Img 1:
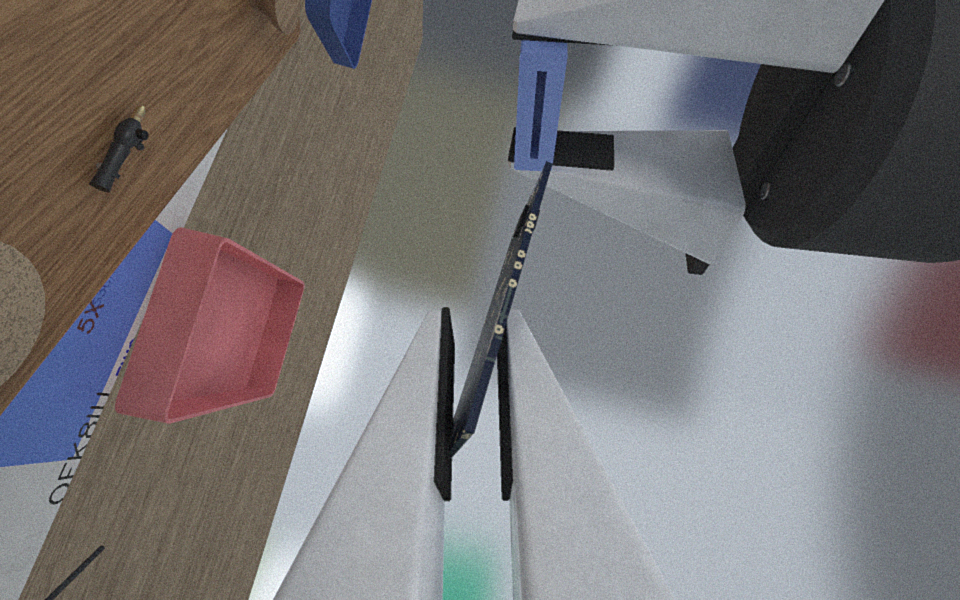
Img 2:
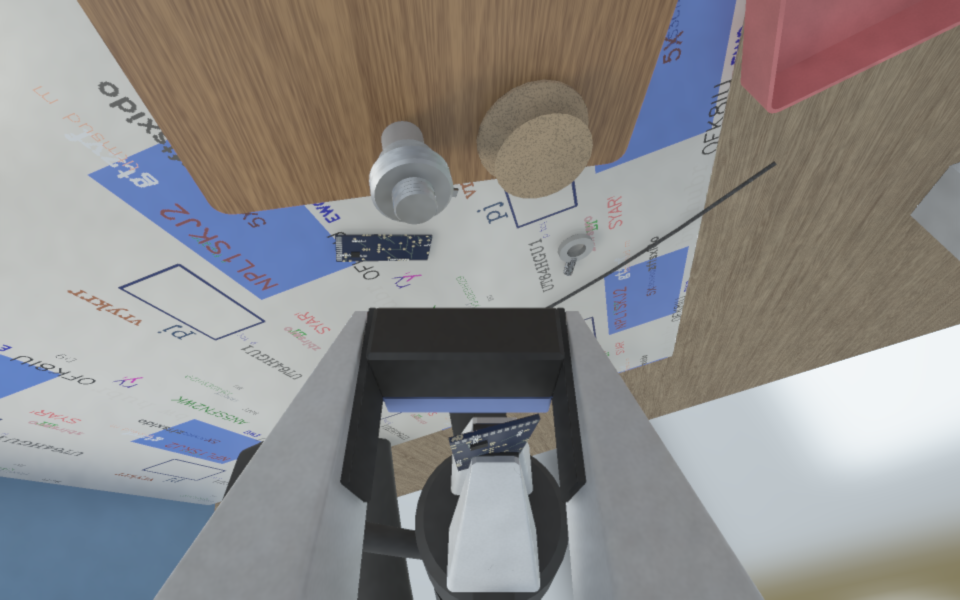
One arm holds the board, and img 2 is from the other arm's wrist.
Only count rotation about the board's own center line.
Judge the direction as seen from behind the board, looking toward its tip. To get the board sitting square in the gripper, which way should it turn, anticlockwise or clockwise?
Anticlockwise
